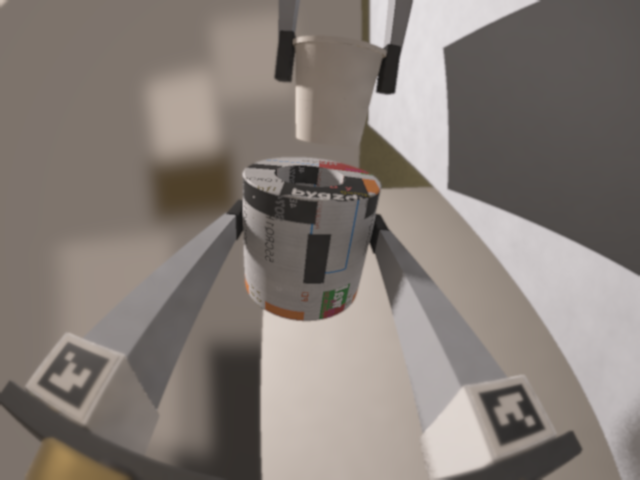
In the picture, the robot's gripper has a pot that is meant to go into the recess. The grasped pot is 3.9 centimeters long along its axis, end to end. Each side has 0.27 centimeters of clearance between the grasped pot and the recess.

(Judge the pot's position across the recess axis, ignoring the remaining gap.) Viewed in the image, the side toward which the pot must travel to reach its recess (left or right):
Left
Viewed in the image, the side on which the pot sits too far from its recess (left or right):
Right
